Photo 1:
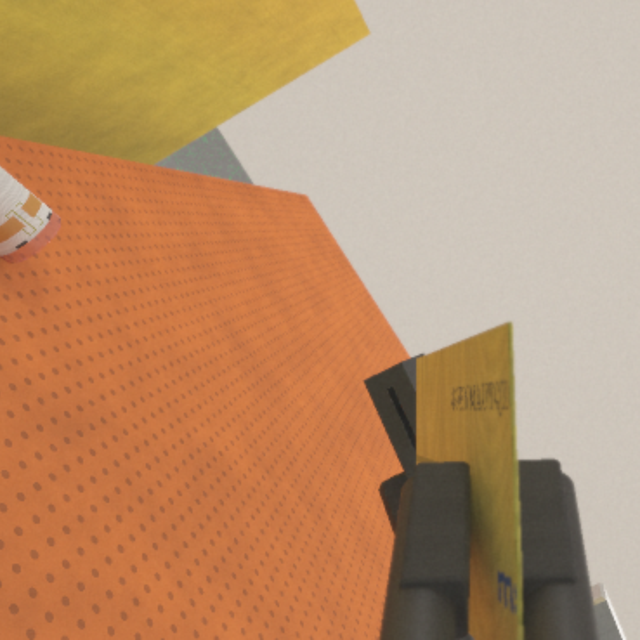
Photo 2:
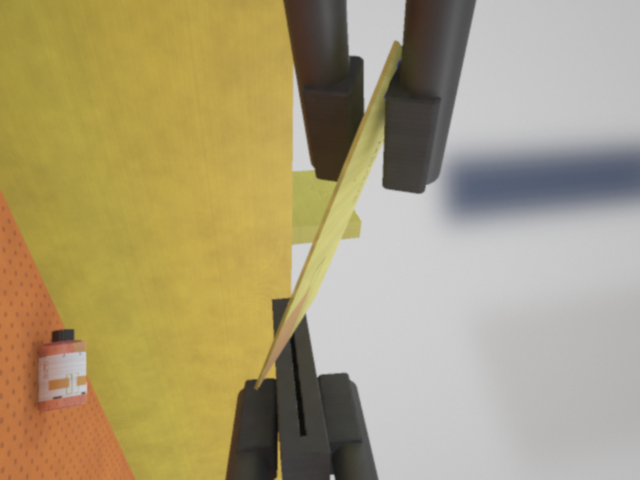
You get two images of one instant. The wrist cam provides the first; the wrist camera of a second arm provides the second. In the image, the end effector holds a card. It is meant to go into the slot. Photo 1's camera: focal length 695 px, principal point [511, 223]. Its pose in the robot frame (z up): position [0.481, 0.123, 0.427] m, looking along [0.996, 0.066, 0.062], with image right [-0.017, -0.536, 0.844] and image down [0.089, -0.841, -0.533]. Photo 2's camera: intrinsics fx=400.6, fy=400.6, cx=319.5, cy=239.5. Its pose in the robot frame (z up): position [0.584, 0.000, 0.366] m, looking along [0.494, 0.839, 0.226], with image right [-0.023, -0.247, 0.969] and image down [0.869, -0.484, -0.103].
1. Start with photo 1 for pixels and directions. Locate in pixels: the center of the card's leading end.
[417, 460]
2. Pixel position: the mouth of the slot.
[431, 480]
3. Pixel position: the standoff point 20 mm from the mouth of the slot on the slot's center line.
[419, 499]
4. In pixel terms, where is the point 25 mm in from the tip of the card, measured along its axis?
[436, 467]
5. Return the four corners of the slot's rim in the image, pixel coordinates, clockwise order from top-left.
[388, 391], [393, 389], [476, 571], [470, 574]
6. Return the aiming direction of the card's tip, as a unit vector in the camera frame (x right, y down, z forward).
[-0.30, 0.25, 0.92]
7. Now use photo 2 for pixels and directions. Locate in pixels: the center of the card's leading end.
[290, 333]
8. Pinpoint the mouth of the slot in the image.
[294, 357]
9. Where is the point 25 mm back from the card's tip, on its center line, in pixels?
[317, 269]
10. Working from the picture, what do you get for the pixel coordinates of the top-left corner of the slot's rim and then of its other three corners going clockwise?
[286, 306], [290, 306], [306, 432], [299, 433]
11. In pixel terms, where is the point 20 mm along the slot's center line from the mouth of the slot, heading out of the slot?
[291, 304]
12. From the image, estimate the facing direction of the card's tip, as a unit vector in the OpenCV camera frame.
[-0.35, 0.85, 0.40]
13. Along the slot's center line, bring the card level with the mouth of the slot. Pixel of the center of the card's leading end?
[291, 342]
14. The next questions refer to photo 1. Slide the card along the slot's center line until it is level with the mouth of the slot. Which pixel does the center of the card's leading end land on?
[419, 457]
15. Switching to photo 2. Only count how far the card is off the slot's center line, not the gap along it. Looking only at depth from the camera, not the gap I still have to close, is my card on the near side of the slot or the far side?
It's on the far side.
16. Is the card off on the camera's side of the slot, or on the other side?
the other side
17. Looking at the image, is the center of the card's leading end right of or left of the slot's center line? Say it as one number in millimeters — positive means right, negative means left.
-0.7
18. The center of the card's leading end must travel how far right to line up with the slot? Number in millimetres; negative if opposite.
0.7
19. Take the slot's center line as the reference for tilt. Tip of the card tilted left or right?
Left
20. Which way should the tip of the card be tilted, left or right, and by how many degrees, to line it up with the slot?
Right, 21 degrees
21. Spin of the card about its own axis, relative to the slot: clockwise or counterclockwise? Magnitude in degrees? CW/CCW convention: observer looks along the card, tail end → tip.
Clockwise, 25 deg
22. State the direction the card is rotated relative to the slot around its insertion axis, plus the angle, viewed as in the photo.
clockwise, 25°
